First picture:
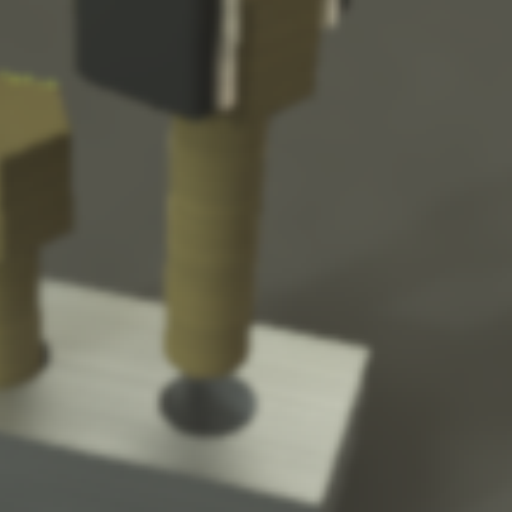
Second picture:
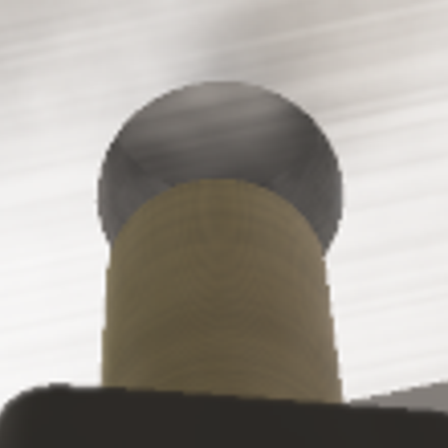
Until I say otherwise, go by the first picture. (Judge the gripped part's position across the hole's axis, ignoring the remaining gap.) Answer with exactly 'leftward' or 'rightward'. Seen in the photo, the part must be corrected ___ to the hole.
rightward
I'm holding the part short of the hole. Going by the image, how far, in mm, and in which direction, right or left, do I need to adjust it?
0.7 mm, right
